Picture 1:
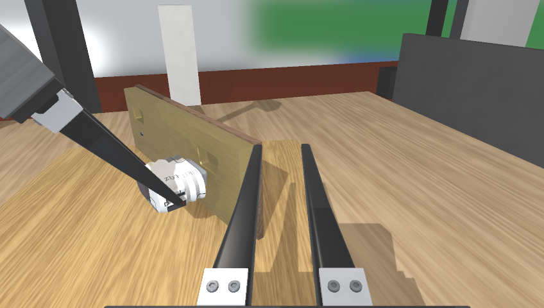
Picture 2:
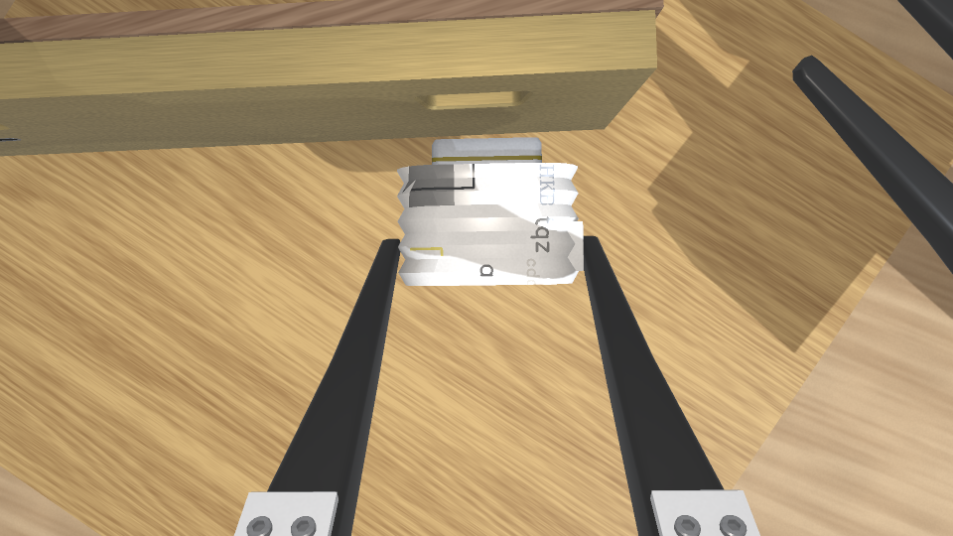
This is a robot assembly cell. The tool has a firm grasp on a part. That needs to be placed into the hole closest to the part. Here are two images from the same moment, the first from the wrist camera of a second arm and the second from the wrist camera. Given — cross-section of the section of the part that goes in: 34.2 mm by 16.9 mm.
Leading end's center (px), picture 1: (198, 172)
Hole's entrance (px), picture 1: (207, 160)
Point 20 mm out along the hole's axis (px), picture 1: (187, 167)
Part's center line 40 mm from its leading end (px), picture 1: (153, 187)
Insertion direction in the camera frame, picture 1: [0.76, -0.28, 0.59]
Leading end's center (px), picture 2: (486, 143)
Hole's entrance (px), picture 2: (473, 101)
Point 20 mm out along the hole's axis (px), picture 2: (476, 164)
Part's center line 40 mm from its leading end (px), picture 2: (488, 267)
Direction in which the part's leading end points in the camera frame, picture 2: [-0.01, -1.00, 0.01]
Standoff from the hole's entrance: 0.012 m
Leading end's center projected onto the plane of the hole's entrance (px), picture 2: (485, 105)
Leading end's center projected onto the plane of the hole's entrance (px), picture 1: (210, 168)
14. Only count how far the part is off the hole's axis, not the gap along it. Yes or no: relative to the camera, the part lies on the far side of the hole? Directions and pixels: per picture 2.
Yes
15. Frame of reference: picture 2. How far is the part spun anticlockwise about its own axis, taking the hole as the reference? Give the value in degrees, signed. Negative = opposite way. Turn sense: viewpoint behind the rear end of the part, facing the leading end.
-0.5
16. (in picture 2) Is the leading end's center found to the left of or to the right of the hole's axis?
Right
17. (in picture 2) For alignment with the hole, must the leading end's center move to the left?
Yes
